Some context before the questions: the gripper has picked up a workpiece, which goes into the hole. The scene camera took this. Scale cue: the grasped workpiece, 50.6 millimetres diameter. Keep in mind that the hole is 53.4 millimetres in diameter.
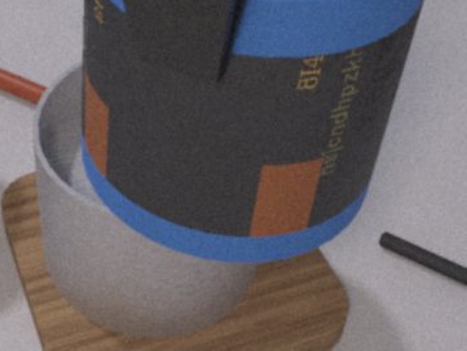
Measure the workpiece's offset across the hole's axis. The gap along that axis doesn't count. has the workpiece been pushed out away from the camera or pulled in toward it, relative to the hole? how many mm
pulled in toward the camera, 35.7 mm

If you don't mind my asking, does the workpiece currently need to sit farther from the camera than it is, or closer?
farther

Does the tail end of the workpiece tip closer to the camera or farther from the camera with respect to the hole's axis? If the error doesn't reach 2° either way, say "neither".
farther

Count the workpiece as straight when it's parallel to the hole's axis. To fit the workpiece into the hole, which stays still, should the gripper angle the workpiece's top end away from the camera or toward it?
Angle the top end 3 degrees toward the camera.

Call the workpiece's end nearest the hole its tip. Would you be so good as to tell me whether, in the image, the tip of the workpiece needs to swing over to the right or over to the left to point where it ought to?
It needs to swing 2° over to the right.

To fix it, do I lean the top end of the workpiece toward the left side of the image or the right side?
Left side

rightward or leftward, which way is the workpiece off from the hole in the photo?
rightward

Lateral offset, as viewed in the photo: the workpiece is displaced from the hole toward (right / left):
Right

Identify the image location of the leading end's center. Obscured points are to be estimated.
(221, 157)

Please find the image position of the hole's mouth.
(152, 124)

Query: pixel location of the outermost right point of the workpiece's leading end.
(353, 170)

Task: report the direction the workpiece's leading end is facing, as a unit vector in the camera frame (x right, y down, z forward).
[0.01, 0.79, 0.61]

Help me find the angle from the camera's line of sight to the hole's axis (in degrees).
44

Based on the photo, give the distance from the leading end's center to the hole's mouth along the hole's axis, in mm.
29.1

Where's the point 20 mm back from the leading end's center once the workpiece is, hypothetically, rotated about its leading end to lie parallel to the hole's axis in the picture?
(228, 75)

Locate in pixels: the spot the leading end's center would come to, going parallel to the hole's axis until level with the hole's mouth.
(211, 255)

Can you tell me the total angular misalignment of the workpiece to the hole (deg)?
4

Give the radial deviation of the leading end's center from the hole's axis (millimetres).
38.4
